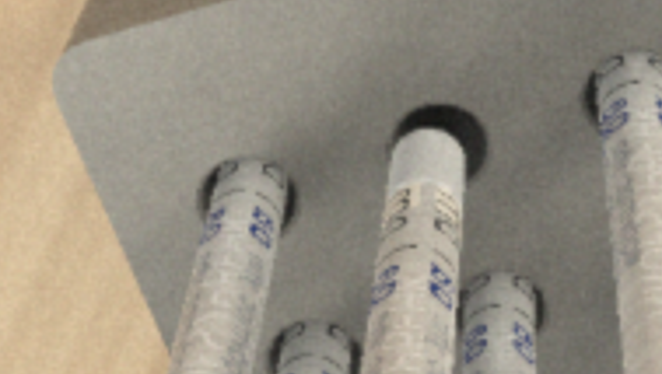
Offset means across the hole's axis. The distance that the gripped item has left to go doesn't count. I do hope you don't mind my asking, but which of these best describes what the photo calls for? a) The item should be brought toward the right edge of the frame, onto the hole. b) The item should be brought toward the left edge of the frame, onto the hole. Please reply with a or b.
a

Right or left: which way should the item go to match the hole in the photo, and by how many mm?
Right, 1.0 mm

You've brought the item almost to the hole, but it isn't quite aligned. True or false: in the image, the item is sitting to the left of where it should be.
True

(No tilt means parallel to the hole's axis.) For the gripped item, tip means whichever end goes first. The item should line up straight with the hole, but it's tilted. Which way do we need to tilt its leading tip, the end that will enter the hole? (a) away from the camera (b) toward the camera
b
